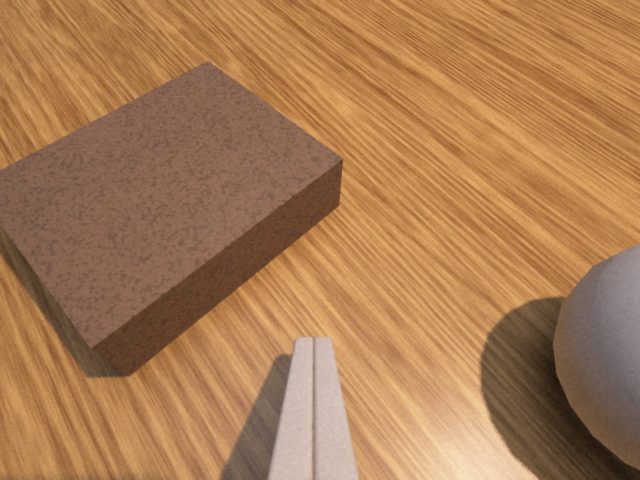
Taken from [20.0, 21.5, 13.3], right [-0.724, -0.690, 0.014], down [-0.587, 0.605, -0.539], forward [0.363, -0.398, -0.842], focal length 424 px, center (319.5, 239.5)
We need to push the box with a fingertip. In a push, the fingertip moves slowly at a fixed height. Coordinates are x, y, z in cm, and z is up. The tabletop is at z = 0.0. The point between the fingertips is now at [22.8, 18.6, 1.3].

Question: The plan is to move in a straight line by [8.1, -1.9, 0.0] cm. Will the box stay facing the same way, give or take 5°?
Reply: No.

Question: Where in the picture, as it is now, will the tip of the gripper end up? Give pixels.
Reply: [193, 163]

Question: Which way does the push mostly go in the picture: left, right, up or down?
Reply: up

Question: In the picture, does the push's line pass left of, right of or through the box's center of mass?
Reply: Right of it

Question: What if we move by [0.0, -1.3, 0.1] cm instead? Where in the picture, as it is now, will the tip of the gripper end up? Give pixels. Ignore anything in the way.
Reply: [342, 313]

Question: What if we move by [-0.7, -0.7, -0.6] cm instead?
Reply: [344, 350]
